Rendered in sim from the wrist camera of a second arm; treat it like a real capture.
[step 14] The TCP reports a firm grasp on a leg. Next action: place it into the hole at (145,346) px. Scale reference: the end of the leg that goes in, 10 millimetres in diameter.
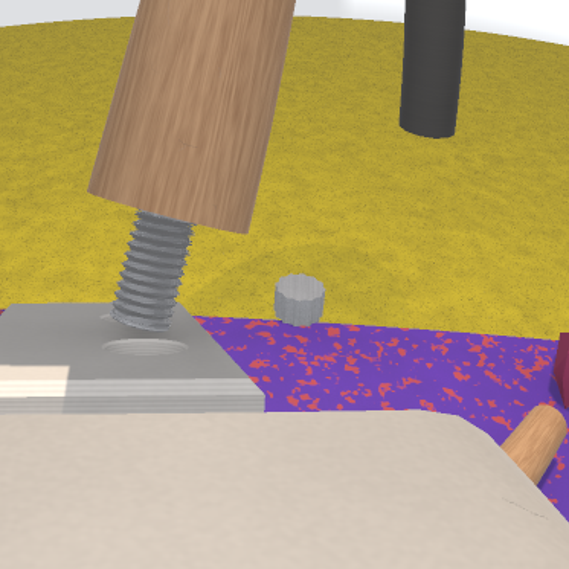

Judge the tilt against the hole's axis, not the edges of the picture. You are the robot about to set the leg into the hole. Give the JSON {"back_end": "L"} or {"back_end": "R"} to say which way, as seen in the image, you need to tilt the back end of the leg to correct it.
{"back_end": "L"}

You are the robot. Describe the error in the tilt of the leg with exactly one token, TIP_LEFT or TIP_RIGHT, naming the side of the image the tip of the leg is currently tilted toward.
TIP_LEFT

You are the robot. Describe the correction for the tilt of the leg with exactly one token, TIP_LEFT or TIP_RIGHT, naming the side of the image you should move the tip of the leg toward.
TIP_RIGHT

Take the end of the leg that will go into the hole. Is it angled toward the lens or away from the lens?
Away from the lens

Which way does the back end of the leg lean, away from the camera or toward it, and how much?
Toward the camera, 4 degrees.

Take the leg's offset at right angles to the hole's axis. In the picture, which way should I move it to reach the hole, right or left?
right

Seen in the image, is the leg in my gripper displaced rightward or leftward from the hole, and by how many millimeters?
Leftward, 0.9 mm

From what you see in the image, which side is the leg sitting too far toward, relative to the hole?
The left

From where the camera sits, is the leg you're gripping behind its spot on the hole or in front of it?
Behind
